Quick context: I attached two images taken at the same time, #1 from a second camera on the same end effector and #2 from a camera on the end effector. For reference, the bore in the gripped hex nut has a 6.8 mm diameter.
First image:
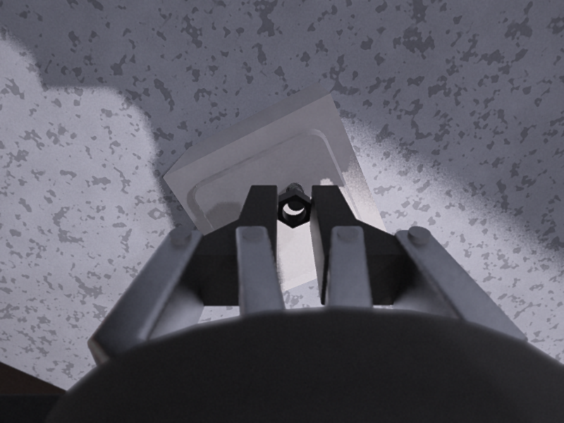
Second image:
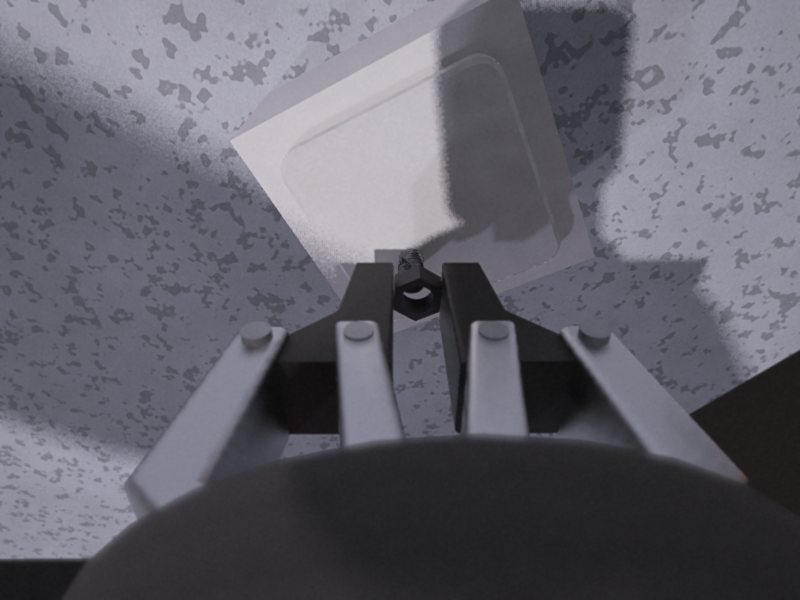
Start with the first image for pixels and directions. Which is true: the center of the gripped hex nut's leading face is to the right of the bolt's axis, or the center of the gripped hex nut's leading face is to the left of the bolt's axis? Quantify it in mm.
left, 1 mm
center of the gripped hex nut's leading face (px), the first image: (293, 204)
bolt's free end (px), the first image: (296, 203)
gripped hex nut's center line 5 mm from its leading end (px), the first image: (294, 211)
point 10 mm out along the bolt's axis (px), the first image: (298, 217)
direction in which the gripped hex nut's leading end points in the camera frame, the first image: [-0.01, -0.43, 0.90]
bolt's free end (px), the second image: (411, 283)
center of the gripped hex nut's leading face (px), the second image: (416, 285)
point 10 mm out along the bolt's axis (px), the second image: (413, 312)
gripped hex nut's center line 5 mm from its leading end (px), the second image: (417, 300)
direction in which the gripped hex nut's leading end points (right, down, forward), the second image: [-0.01, -0.60, 0.80]
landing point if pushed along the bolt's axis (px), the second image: (416, 283)
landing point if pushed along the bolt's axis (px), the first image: (293, 203)
